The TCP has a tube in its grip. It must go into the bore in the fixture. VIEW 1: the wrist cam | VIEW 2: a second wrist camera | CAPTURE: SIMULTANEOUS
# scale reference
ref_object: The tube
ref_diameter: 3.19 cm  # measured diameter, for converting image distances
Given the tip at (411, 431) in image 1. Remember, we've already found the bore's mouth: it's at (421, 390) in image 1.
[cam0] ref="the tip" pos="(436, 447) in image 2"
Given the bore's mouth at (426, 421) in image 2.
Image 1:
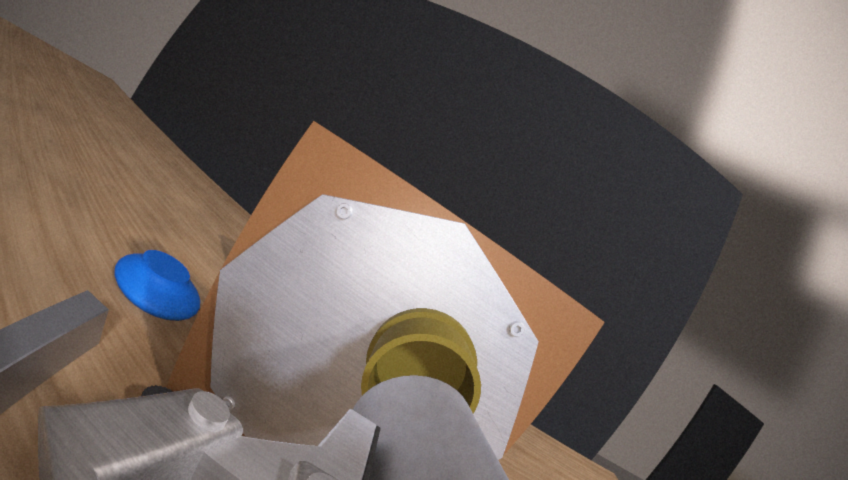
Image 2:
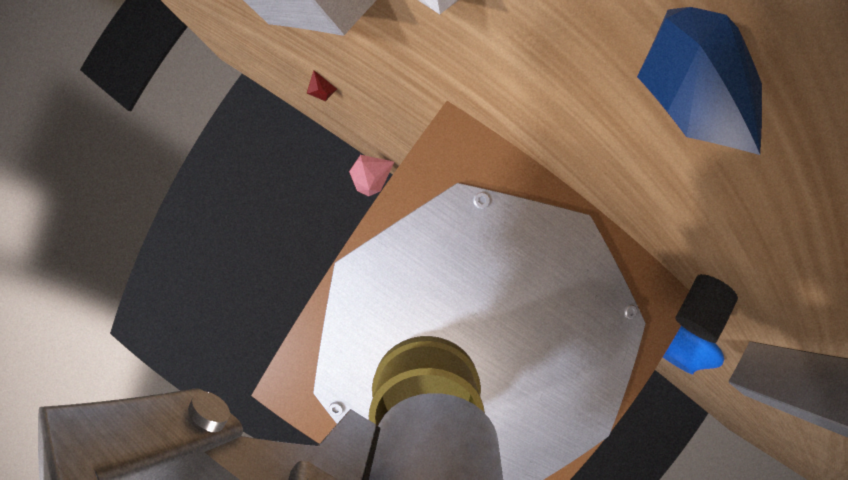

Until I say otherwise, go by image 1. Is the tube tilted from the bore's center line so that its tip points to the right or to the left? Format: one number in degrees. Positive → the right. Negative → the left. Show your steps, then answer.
Tip at (411, 431)
10 mm back along its center line: (415, 452)
If it were straight, that would be at (409, 452)
The difference has a component of 5.3 px to the right
At about 4.4 px/mm, that's 5.3 / 4.4 = 1.2 mm
Its tail end leans asin(1.2 / 10) = 7° that way, so its tip points to the left
Final answer: -7
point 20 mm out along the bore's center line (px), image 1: (420, 422)
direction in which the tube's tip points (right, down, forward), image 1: [-0.12, -0.02, 0.99]
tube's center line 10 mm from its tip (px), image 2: (432, 468)
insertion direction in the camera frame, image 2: [0.00, 0.00, 1.00]
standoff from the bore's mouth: 19.8 mm
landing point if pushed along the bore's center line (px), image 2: (434, 413)
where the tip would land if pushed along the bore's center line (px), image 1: (413, 399)
